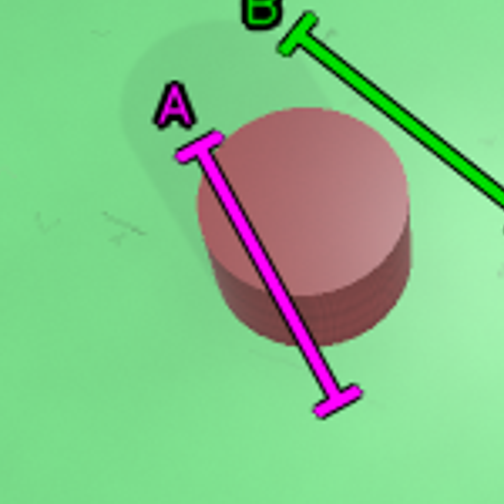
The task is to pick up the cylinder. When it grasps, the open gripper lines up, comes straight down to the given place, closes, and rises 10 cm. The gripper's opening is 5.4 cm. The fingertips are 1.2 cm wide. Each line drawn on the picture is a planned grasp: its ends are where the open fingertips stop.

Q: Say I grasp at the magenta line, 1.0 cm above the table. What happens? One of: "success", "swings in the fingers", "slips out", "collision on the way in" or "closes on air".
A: success
